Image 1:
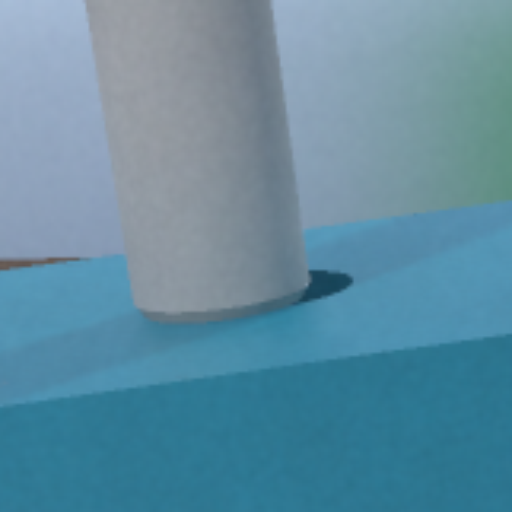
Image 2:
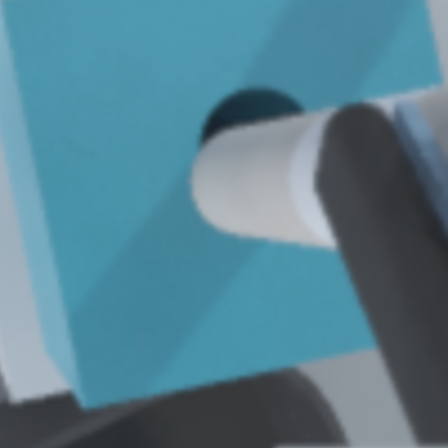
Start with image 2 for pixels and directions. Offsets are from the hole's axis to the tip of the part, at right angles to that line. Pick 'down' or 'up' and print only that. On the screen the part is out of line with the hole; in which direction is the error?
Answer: down
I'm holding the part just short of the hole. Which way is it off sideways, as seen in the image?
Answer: Left.
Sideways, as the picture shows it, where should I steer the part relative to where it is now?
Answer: Further right
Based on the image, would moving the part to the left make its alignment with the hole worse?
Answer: Yes
